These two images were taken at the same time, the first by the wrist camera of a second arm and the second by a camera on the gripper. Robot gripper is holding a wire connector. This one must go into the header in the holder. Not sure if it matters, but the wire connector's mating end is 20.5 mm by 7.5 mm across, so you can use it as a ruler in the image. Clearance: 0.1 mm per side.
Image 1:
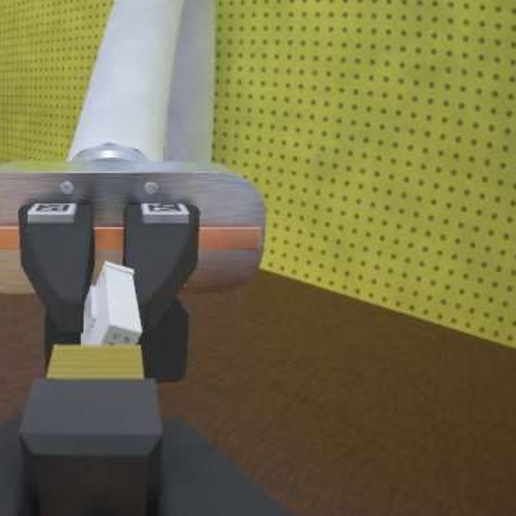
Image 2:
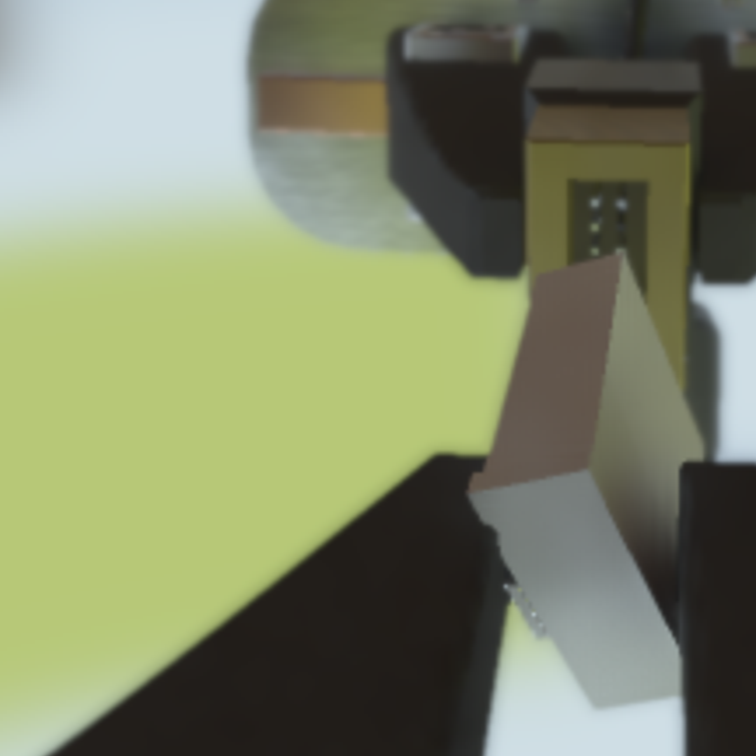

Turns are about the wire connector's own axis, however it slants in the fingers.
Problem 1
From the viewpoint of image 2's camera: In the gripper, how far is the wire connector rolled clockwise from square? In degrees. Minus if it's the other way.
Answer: -20
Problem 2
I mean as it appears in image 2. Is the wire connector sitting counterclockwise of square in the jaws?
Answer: Yes
